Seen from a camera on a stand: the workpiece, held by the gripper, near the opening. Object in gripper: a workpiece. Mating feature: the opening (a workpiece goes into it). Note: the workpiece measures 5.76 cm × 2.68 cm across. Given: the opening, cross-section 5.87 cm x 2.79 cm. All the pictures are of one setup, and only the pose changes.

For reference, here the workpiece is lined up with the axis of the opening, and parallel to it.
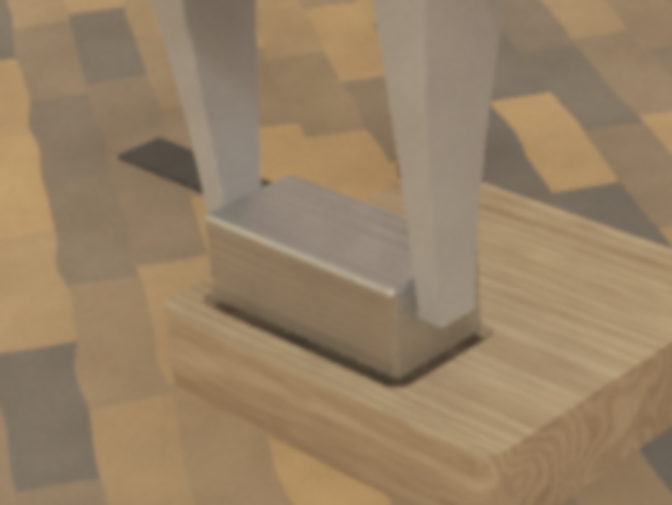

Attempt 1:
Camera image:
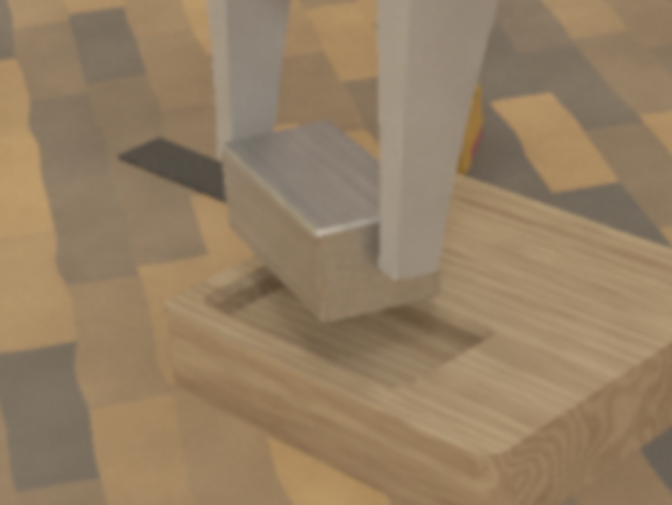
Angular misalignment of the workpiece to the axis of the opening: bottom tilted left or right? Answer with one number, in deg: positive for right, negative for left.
0.0
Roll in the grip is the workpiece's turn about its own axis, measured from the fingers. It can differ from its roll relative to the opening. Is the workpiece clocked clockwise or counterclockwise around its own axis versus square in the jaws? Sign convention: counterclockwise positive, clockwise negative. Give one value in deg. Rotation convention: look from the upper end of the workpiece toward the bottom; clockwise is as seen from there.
-9.4
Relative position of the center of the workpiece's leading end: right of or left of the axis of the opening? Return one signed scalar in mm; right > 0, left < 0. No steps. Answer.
-2.1
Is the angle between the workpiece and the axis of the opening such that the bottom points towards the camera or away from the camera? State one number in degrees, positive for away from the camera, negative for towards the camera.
-3.2
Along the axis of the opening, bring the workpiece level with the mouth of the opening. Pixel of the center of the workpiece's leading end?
(335,310)

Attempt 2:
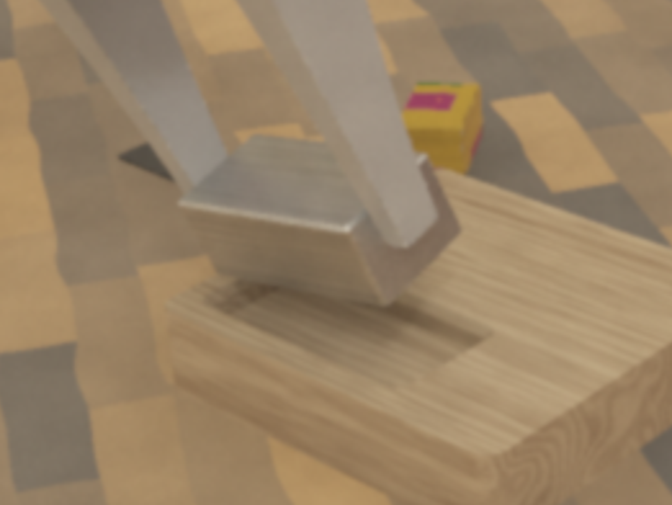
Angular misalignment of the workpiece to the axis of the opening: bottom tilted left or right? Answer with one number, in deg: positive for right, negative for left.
19.8
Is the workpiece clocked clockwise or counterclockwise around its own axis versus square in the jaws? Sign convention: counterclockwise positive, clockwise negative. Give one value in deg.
0.0
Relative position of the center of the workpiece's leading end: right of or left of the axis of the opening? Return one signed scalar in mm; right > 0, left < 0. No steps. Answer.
-0.6
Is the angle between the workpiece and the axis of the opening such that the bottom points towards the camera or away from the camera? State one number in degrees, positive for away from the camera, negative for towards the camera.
2.5
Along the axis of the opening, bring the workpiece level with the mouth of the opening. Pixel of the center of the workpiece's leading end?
(340,300)

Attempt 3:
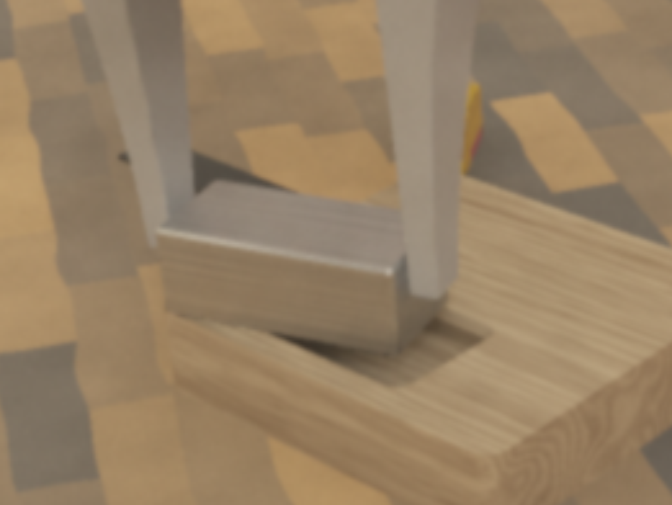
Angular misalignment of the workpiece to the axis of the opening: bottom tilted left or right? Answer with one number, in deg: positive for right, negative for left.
0.0
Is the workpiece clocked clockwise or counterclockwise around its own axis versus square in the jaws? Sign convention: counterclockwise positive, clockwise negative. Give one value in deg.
0.0
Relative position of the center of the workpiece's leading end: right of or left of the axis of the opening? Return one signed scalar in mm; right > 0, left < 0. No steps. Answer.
-8.1
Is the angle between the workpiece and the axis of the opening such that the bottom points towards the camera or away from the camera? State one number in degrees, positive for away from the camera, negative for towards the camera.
0.0
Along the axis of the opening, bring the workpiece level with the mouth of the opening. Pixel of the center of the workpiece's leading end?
(307,308)

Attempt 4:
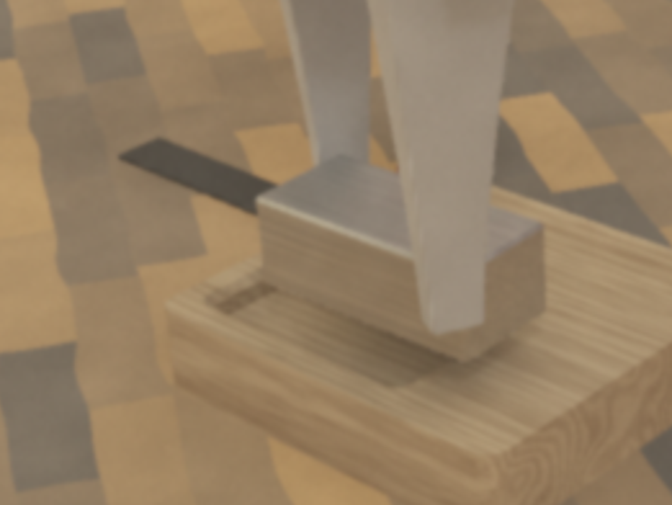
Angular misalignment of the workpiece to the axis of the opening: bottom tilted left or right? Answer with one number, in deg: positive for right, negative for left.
0.0
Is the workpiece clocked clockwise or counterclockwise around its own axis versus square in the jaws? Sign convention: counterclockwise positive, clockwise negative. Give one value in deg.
28.7
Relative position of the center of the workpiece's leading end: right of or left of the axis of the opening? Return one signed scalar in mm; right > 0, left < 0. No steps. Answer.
12.6
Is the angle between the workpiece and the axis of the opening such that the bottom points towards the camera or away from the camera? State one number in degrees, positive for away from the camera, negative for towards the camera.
0.5
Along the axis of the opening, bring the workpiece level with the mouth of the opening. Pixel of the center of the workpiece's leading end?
(405,337)

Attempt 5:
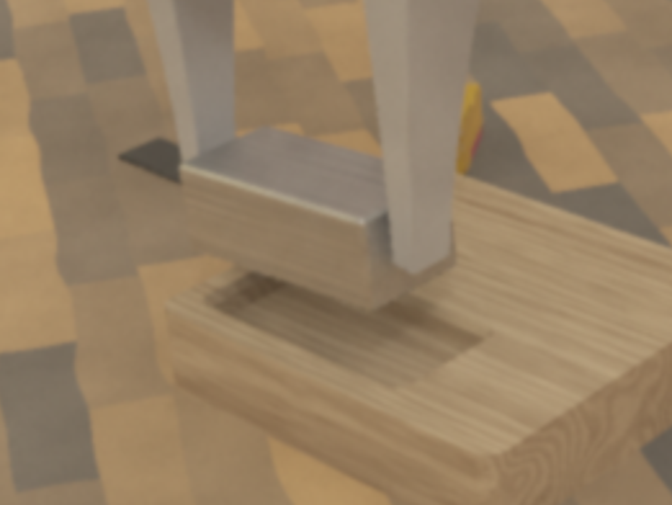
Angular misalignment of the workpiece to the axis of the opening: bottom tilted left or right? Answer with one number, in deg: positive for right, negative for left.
2.2
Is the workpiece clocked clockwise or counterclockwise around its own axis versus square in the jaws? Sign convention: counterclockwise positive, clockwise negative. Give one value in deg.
0.0
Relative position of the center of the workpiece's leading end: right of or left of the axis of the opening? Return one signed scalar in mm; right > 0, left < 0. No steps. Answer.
-4.0
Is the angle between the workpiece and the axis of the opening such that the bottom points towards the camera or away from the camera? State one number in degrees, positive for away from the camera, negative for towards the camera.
-2.9
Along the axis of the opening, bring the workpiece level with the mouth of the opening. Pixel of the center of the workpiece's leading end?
(326,304)

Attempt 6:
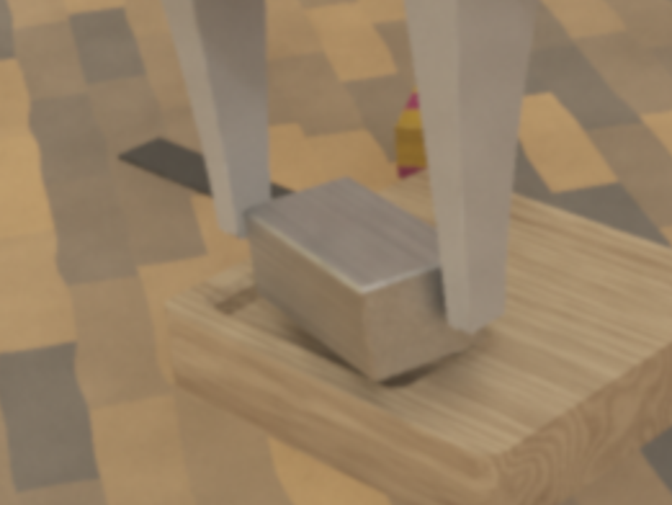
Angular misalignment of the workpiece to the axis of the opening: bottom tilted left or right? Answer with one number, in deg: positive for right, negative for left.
3.8
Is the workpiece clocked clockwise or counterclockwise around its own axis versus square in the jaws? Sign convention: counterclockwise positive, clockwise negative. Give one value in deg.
-17.5
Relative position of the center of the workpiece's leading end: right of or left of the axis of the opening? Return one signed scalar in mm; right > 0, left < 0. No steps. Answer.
4.8
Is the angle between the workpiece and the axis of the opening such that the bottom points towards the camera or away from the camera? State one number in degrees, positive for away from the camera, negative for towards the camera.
-4.4
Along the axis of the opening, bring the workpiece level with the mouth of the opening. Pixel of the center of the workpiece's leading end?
(368,332)

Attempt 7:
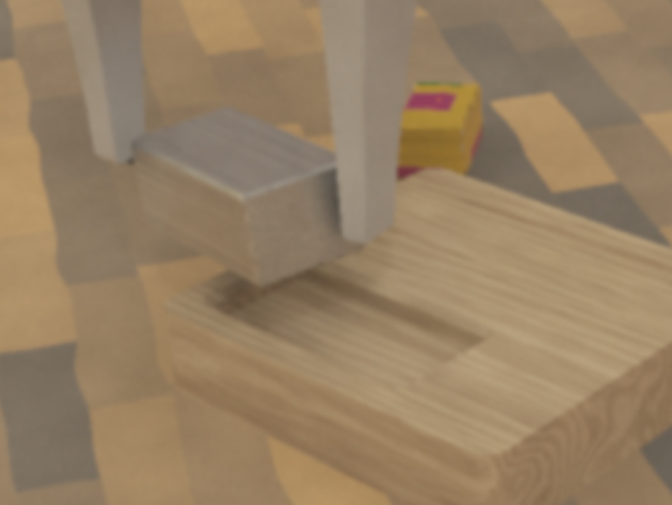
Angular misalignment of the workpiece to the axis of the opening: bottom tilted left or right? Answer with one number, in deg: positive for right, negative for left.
4.9
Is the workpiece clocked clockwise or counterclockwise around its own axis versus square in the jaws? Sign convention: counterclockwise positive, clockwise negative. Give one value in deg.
-24.3
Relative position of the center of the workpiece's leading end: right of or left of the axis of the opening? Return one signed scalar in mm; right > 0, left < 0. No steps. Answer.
-18.6
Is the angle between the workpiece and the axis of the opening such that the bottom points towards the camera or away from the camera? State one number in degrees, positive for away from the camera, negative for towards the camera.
-5.9
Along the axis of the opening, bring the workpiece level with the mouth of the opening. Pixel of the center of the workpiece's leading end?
(257,283)
